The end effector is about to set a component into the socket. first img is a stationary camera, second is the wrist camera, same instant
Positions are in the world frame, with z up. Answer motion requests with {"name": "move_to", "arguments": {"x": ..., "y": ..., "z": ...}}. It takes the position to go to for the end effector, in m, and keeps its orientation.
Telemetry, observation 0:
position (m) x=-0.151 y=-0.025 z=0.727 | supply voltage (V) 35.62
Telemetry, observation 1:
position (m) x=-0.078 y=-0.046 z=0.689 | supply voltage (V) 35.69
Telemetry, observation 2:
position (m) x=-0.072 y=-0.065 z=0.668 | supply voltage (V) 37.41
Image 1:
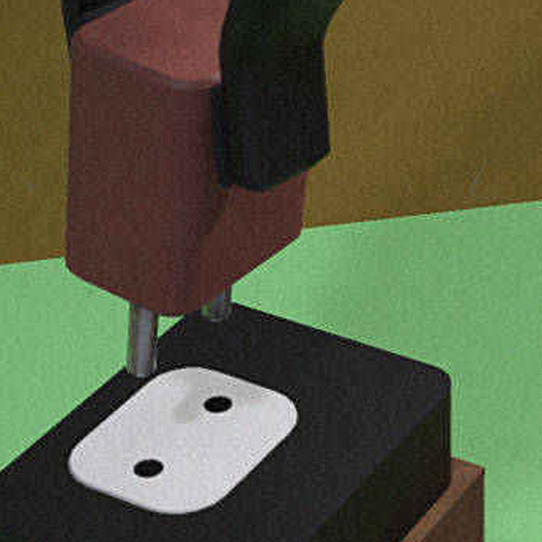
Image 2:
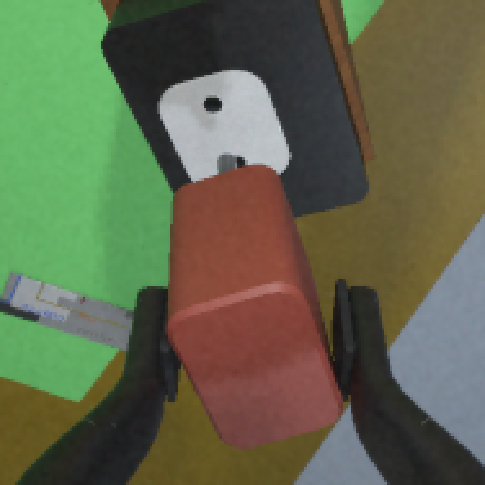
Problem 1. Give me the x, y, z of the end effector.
x=-0.072 y=-0.065 z=0.668
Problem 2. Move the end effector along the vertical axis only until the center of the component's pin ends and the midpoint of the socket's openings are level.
{"name": "move_to", "arguments": {"x": -0.072, "y": -0.065, "z": 0.647}}
